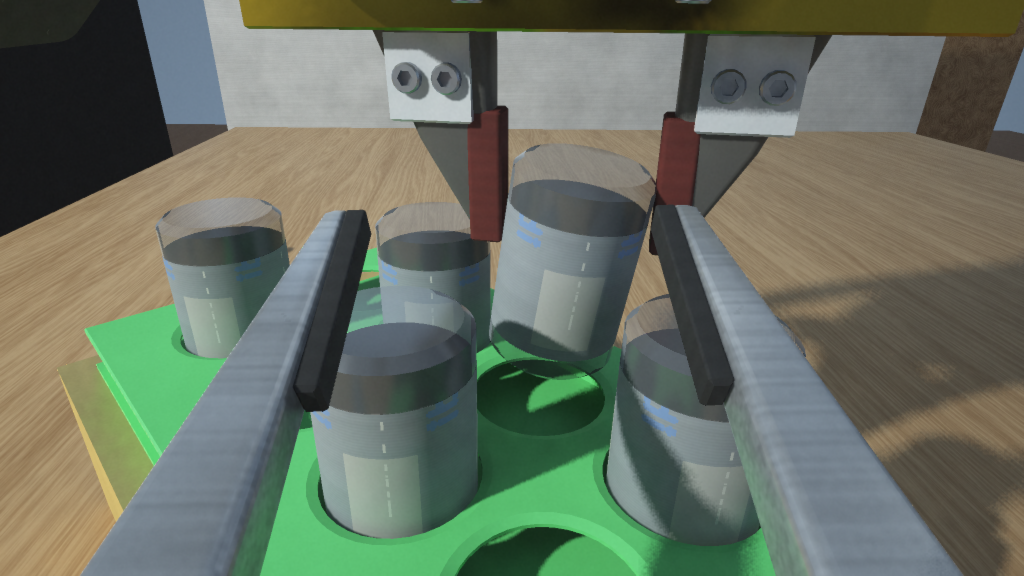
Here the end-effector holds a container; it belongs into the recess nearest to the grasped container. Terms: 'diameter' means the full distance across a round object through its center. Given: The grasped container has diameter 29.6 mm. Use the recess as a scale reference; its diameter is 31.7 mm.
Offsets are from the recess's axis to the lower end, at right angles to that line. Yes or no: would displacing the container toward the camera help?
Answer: Yes
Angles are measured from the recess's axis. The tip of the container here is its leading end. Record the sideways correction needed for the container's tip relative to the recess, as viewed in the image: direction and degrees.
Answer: Right, 7°
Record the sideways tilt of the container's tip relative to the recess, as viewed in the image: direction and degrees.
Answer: Left, 7°
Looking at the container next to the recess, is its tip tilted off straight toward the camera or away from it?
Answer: Its tip is tilted off away from the camera.
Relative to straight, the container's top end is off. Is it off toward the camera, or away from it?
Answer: toward
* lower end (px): [548, 345]
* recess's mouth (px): [538, 389]
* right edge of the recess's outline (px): [605, 393]
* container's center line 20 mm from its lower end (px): [564, 273]
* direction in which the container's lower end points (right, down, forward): [-0.14, 0.85, 0.50]
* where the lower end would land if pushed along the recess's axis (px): [547, 377]
